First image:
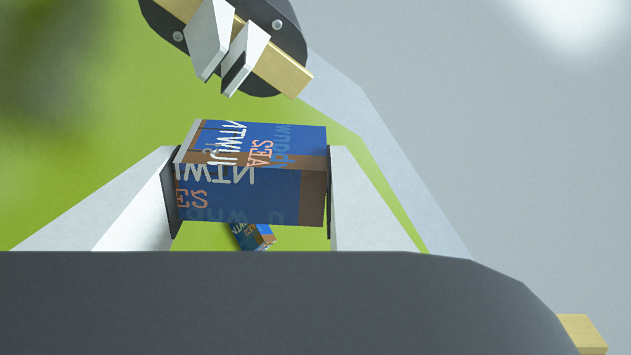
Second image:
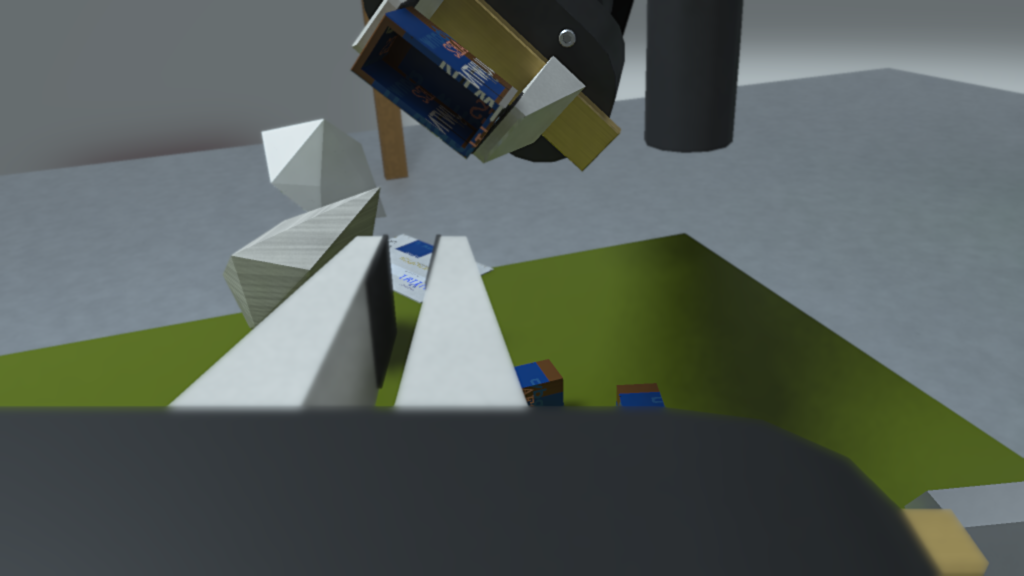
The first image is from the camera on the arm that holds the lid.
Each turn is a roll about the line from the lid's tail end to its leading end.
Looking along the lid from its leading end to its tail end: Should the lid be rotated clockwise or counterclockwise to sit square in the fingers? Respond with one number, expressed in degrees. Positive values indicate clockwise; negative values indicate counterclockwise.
+4

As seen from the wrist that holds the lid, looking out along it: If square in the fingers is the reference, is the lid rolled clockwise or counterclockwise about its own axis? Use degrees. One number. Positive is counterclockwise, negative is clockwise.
-4

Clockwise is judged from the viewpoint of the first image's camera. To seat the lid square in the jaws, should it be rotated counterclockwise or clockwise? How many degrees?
4° counterclockwise
